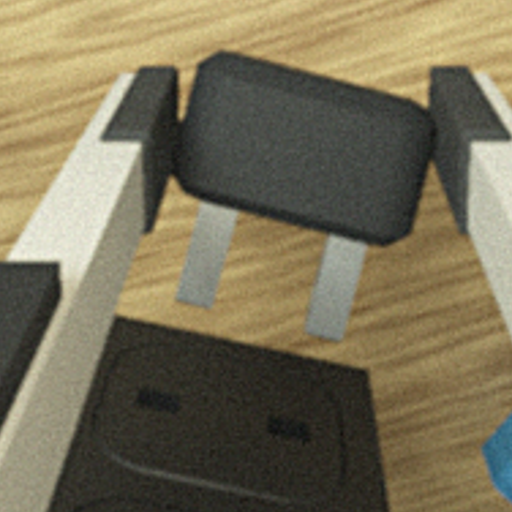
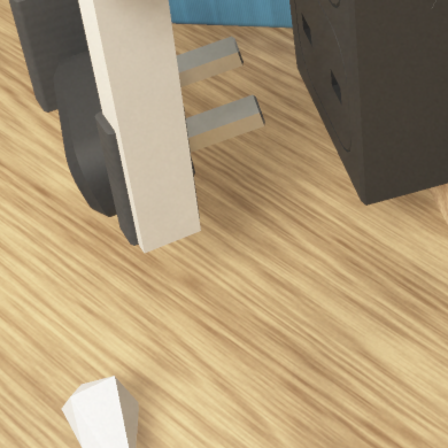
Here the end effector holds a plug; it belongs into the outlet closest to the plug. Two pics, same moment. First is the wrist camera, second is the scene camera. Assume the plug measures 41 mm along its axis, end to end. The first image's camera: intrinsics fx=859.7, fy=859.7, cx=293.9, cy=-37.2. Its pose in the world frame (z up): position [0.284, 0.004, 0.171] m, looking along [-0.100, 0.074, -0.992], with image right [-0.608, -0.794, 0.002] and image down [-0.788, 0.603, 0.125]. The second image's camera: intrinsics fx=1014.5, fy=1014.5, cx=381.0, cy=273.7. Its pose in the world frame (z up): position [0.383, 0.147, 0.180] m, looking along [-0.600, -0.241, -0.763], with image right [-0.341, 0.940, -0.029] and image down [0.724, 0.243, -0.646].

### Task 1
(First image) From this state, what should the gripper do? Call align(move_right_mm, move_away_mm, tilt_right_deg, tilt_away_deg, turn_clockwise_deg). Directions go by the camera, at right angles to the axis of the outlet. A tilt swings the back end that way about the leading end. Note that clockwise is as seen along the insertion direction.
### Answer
align(-1.7, -2.9, -1, -9, 0)
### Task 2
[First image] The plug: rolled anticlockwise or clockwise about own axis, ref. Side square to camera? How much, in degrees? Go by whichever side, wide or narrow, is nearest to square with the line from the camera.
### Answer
Anticlockwise, 6°
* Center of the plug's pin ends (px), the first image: (257, 318)
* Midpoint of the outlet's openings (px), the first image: (223, 414)
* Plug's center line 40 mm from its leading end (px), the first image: (319, 84)
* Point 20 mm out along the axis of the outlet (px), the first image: (250, 303)
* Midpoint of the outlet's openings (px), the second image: (321, 57)
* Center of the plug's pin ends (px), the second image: (249, 78)
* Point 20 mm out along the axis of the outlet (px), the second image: (233, 78)
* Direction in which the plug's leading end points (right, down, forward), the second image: [0.94, -0.34, 0.05]
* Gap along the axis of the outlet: 16.2 mm
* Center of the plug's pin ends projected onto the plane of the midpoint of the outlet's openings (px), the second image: (319, 62)
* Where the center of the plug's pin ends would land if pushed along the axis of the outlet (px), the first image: (236, 406)
